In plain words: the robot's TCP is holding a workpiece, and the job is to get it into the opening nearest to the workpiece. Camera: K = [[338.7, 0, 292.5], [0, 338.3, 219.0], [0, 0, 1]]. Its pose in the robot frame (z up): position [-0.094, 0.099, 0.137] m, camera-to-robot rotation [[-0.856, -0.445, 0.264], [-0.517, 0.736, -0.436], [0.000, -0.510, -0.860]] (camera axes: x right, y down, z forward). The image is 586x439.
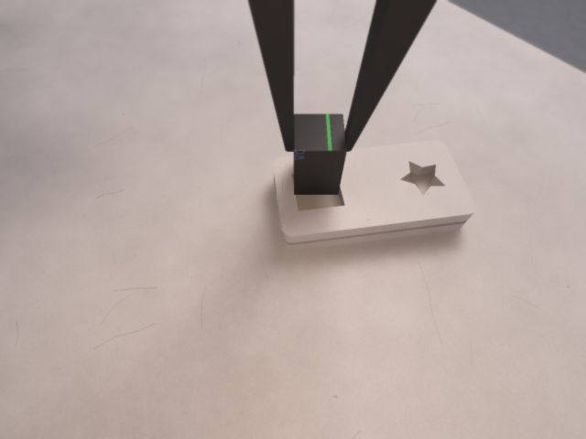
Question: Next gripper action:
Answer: Turn the workpiece 8 deg anticlockwise, as seen from its tail end. Shift the workpiece 1.6 mm to the right and 5.4 mm nearer to the camera. Then slide it straight in.

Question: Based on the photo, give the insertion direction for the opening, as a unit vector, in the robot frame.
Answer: [0.00, 0.00, -1.00]

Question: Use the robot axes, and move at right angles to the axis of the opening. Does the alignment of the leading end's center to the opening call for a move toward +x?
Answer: No

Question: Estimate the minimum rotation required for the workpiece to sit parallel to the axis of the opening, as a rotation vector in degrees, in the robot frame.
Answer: [0, 0, 0]

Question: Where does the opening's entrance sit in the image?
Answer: (317, 189)

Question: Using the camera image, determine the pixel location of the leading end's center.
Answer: (315, 177)

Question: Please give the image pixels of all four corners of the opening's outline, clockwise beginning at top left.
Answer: (291, 173), (335, 168), (345, 205), (298, 211)

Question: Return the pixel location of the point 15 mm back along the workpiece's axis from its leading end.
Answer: (317, 154)

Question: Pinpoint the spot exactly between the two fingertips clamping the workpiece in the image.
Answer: (317, 148)

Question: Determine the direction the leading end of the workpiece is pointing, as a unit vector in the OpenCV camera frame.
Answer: [0.00, 0.51, 0.86]

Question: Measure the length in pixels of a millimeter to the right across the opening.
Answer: 2.3

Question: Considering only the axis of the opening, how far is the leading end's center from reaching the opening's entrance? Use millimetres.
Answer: 1.5 mm

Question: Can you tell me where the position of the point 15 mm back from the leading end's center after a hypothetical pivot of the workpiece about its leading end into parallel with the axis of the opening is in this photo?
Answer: (317, 154)

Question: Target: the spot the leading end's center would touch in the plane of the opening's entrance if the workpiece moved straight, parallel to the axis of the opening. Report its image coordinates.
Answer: (315, 179)
